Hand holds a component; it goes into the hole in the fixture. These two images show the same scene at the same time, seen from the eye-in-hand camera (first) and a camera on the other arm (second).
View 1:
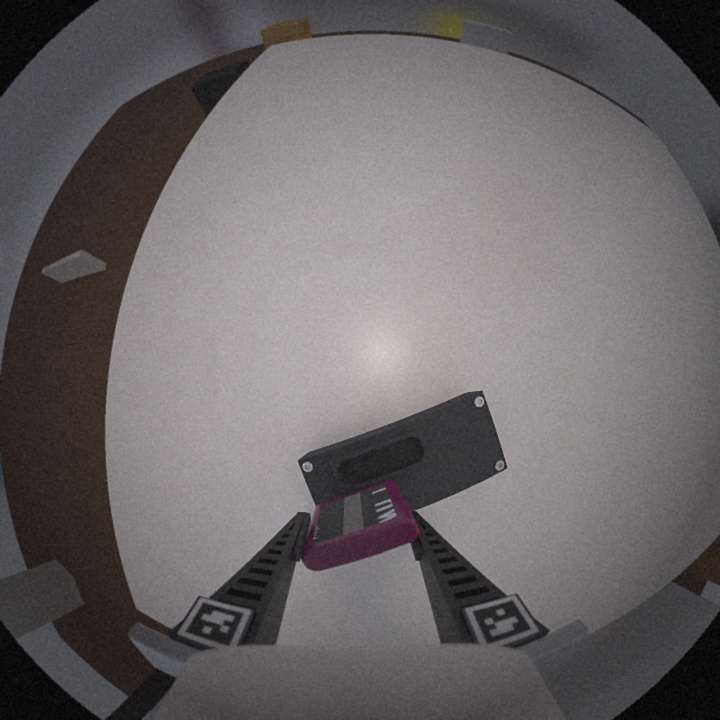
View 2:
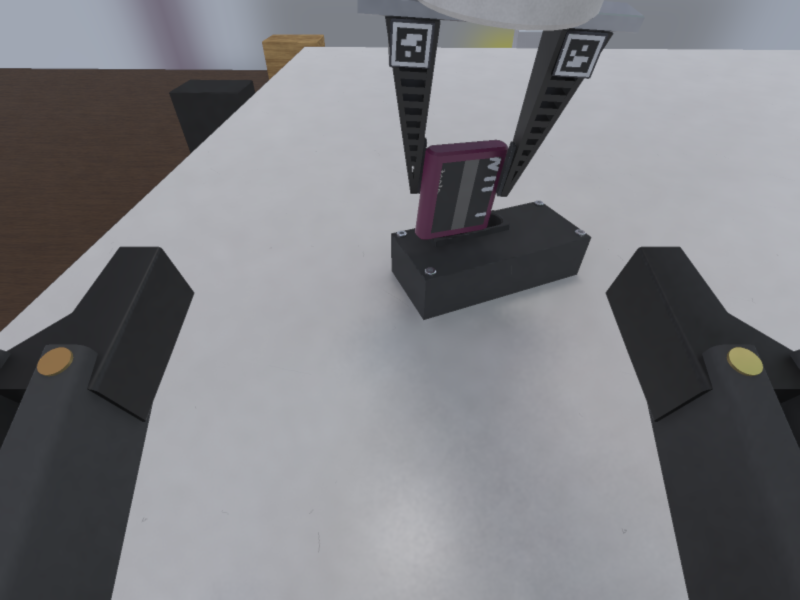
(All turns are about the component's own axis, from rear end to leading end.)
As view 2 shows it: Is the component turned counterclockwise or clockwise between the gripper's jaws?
counterclockwise

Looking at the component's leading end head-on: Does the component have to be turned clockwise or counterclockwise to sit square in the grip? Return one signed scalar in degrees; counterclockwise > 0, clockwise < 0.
20

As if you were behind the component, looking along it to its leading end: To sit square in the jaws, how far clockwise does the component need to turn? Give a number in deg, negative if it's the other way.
20

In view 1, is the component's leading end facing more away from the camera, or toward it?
away

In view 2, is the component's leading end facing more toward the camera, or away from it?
away
